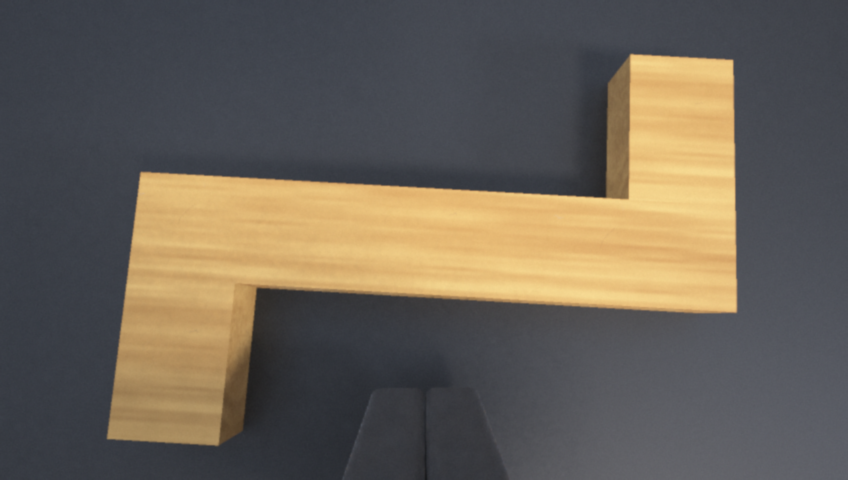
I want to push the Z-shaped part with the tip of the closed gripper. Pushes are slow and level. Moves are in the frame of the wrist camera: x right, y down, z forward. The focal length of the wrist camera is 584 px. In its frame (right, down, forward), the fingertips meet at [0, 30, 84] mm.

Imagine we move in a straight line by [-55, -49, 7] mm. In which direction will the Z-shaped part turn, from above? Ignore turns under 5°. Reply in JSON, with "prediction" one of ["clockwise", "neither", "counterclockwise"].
{"prediction": "clockwise"}

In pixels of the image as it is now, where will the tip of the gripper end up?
[74, 123]
